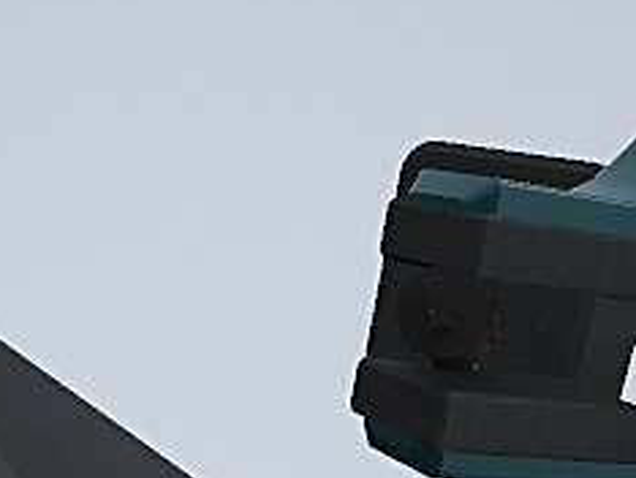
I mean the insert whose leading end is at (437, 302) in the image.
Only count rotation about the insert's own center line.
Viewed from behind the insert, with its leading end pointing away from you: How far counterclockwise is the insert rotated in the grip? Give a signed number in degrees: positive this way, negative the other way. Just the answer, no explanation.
-18
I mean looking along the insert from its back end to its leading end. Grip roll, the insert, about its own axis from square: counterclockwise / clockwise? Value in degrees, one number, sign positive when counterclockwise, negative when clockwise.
-18
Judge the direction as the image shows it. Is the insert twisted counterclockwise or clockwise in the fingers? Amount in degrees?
18° counterclockwise
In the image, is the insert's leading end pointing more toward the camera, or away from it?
toward
